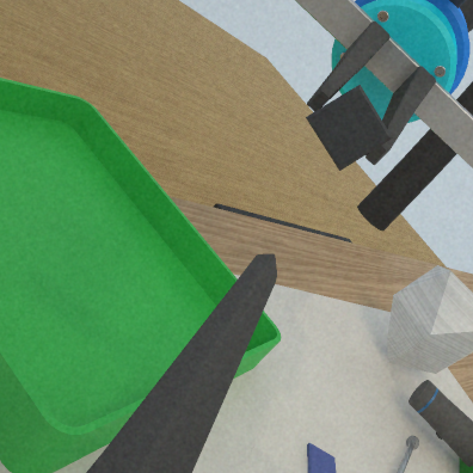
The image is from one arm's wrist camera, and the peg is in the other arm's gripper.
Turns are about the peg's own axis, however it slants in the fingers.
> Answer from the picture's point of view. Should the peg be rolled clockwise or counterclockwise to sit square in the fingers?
Counterclockwise
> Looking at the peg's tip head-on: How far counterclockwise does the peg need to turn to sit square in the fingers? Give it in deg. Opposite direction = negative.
16
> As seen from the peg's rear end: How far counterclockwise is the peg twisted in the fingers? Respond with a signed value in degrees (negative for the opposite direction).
16
